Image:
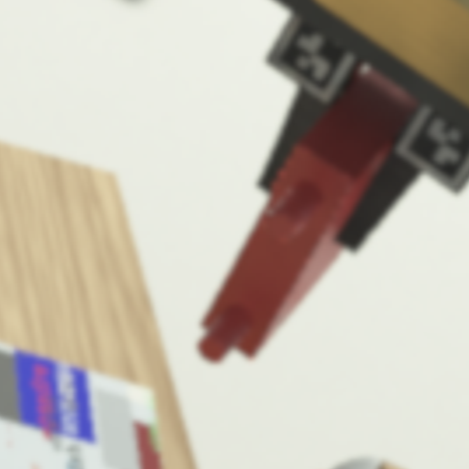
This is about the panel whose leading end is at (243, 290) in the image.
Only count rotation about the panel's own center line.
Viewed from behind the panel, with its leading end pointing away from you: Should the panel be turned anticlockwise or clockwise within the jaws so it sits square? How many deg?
1° anticlockwise
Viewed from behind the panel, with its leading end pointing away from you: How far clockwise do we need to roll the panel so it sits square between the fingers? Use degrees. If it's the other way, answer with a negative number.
-1
